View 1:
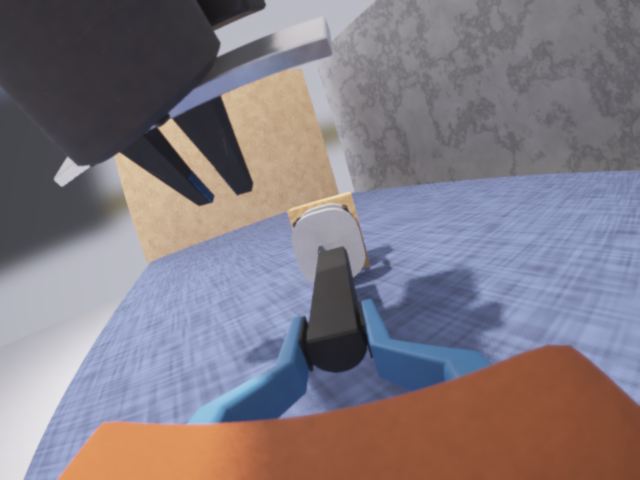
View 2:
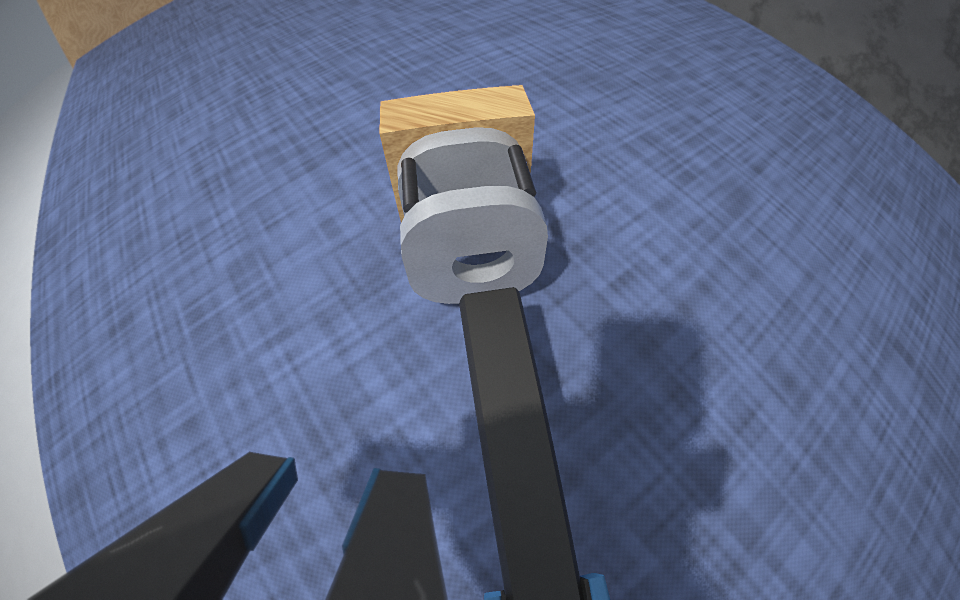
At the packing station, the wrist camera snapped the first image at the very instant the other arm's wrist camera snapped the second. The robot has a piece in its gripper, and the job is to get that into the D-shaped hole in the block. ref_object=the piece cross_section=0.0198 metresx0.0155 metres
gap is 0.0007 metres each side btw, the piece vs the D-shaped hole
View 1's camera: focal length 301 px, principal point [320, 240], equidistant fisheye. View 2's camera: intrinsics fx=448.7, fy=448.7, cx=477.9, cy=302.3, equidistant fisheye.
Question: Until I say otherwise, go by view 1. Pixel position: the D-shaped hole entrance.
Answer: [333, 251]
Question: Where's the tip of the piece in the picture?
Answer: [333, 257]
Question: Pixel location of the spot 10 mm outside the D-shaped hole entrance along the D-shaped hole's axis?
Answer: [333, 255]
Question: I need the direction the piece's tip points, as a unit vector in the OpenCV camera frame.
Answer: [0.03, -0.22, 0.97]
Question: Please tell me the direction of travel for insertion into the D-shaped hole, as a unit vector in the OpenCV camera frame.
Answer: [0.04, -0.23, 0.97]
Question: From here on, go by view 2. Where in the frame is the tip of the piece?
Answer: [489, 298]
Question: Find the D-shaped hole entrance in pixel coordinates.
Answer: [483, 265]
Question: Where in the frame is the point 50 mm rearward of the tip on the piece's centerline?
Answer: [518, 451]
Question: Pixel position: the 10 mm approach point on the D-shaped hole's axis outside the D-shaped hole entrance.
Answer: [487, 289]
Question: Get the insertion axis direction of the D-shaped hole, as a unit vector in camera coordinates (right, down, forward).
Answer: [-0.14, -0.85, 0.51]
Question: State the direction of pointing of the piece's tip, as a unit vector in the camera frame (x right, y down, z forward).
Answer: [-0.15, -0.85, 0.51]
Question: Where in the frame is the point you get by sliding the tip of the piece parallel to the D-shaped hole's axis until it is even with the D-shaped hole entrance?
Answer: [483, 264]
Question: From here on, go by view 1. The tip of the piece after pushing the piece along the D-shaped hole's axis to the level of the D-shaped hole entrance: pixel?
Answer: [332, 251]
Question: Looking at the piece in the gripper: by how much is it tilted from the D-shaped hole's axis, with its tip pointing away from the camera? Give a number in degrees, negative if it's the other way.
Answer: 0
